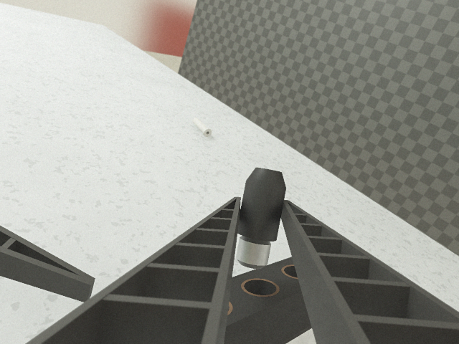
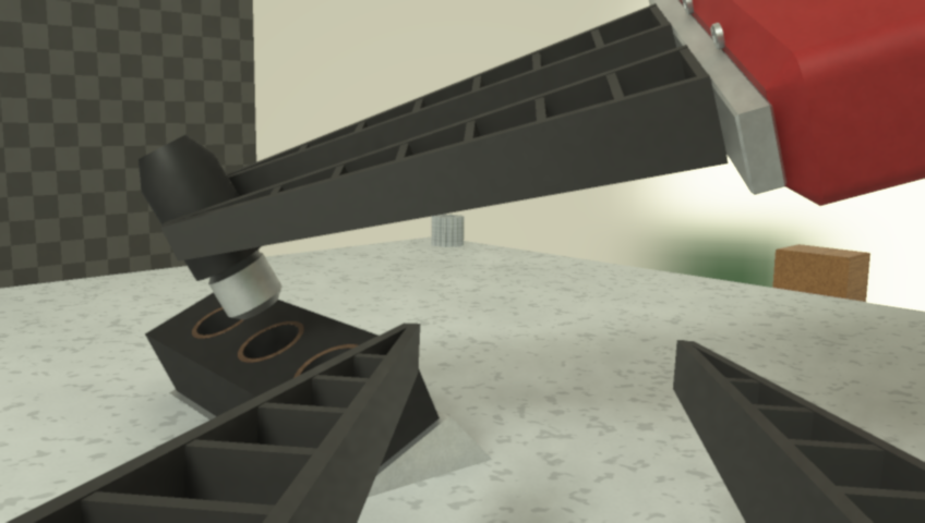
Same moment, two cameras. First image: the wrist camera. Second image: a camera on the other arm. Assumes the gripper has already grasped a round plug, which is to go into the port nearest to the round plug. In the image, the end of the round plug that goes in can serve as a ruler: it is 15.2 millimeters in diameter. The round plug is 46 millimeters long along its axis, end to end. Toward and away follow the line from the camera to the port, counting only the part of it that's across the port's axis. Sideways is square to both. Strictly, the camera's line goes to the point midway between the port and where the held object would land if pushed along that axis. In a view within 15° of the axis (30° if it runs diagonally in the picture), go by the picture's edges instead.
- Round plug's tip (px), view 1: (250, 265)
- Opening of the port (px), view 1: (260, 287)
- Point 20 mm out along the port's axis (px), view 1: (262, 247)
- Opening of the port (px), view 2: (270, 341)
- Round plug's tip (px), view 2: (259, 308)
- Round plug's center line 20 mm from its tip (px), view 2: (218, 239)
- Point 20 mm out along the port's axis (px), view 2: (239, 276)
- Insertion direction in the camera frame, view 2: [0.31, 0.86, 0.41]
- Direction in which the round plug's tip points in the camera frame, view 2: [0.45, 0.86, 0.26]
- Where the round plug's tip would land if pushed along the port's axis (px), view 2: (279, 348)
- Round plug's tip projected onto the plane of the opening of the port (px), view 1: (249, 290)
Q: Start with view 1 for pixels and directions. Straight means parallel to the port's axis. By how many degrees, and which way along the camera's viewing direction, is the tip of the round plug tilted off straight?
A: 9° toward the camera
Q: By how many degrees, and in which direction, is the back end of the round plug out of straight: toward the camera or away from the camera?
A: 9°, away from the camera
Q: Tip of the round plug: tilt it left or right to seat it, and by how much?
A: Right by 7°
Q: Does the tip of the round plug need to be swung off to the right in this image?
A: Yes.
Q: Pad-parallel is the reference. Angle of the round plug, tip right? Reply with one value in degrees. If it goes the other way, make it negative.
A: -7
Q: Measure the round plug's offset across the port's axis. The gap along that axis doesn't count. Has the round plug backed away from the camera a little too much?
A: No
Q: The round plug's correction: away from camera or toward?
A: Away from the camera.
